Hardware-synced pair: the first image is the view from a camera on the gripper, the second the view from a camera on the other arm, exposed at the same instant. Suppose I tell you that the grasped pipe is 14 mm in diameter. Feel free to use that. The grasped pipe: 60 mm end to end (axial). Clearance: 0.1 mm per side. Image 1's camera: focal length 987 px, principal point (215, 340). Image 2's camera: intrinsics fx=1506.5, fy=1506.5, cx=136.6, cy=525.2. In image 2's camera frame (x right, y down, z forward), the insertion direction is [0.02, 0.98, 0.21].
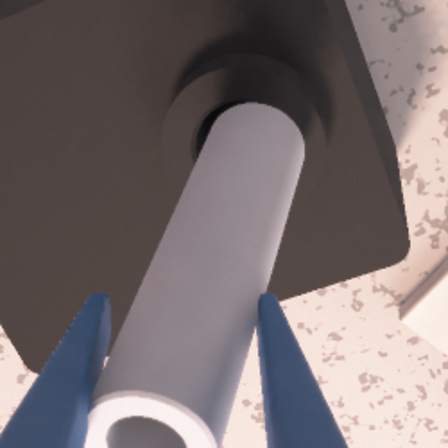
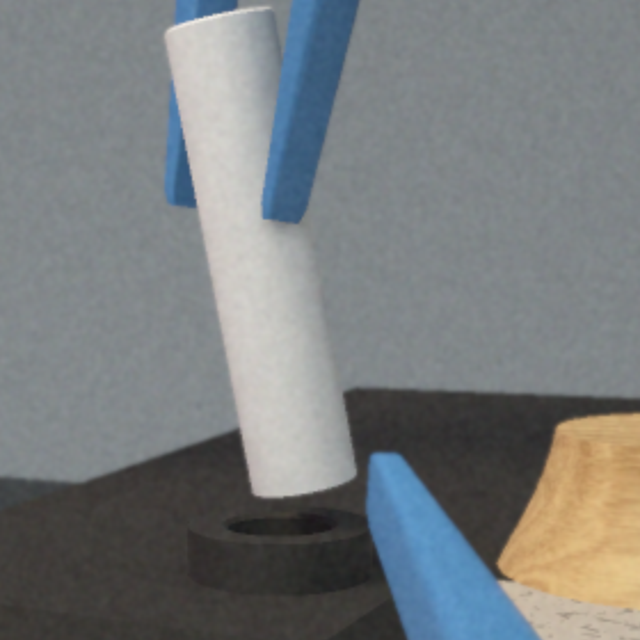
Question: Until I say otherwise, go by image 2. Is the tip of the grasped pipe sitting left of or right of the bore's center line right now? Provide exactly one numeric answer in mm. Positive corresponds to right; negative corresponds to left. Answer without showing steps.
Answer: 3.4

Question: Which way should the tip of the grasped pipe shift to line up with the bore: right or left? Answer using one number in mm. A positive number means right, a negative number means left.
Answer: -3.4

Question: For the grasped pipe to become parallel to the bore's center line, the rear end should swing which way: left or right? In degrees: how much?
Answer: 10° right
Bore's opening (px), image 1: (242, 148)
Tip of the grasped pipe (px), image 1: (256, 148)
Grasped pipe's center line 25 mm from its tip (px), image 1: (220, 245)
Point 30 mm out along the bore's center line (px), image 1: (223, 235)
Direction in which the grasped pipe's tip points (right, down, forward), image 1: [0.21, -0.63, 0.75]
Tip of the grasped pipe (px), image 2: (304, 482)
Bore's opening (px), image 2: (279, 523)
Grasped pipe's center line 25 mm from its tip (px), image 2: (270, 297)
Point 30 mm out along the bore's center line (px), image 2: (279, 299)
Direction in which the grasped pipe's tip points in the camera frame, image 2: [0.20, 0.96, 0.21]
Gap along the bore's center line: 5.7 mm
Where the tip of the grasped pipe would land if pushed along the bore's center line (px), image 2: (304, 524)
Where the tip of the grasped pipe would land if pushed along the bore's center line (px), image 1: (258, 134)
